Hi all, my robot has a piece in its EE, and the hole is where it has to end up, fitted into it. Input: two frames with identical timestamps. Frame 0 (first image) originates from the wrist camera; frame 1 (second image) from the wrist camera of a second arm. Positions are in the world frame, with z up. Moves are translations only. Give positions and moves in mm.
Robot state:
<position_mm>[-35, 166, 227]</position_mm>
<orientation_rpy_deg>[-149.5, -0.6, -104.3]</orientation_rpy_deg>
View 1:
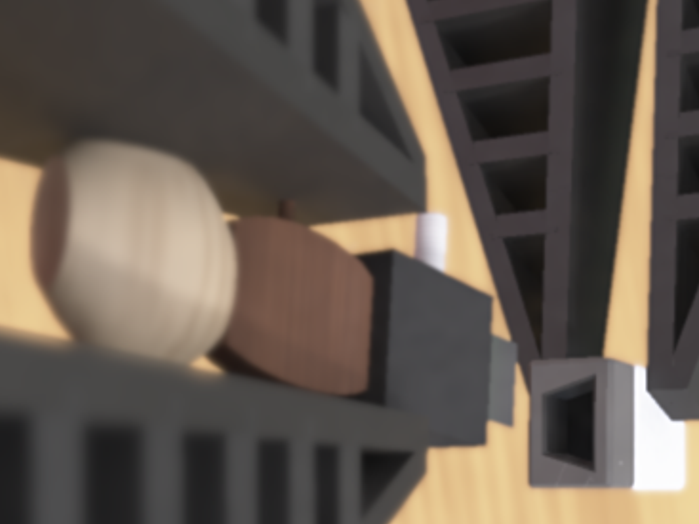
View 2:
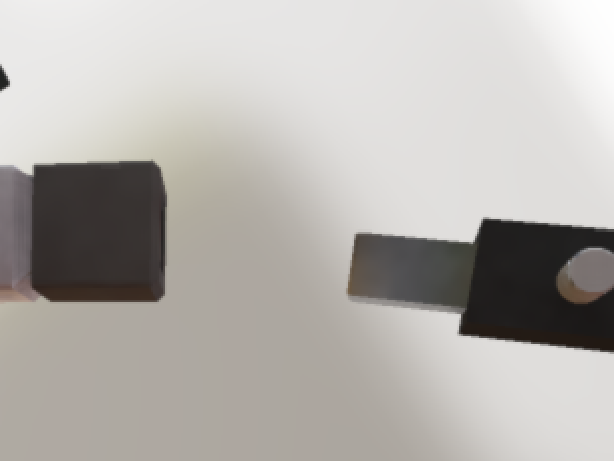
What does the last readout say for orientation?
[-149.5, -0.6, -104.3]
